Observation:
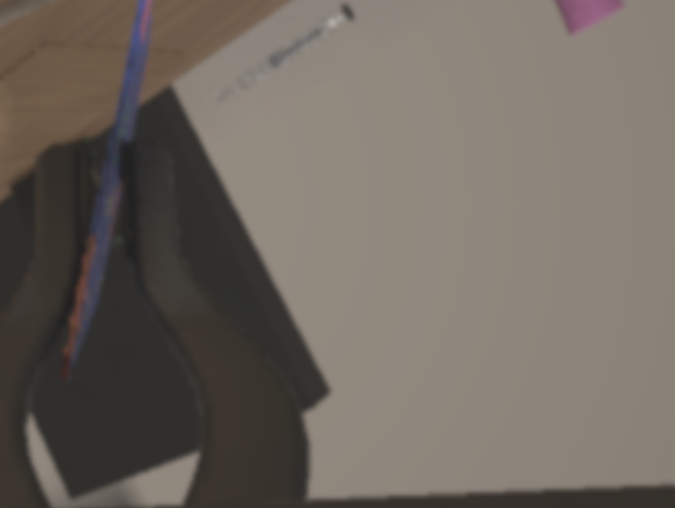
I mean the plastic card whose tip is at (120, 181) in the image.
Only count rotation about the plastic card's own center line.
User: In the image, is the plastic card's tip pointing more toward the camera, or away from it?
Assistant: Away

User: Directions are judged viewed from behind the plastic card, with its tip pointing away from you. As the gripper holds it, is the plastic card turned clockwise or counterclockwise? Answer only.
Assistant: Clockwise

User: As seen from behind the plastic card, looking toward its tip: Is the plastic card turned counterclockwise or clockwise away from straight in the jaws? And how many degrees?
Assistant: Clockwise, 14°
